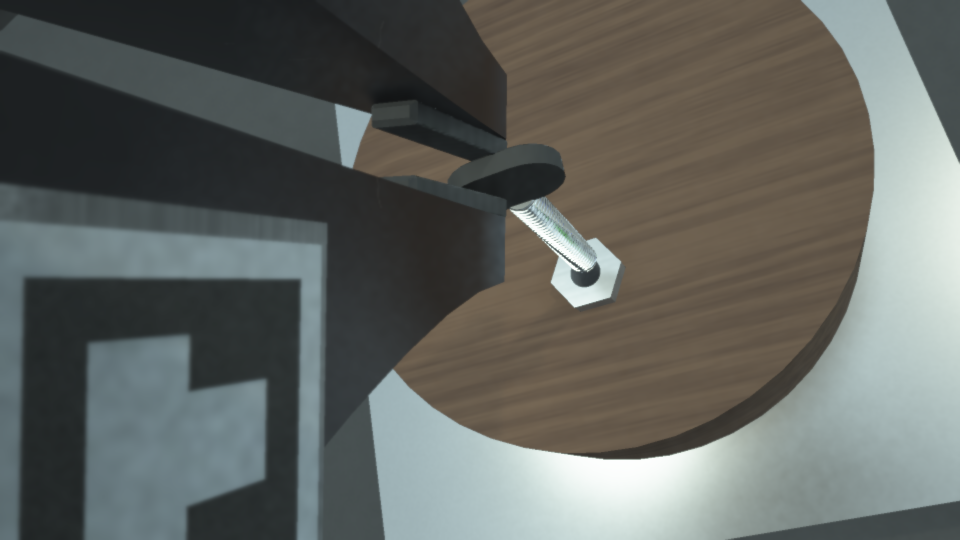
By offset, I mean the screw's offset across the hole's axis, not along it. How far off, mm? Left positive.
-1.6 mm
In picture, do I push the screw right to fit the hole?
No
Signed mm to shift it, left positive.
1.6 mm
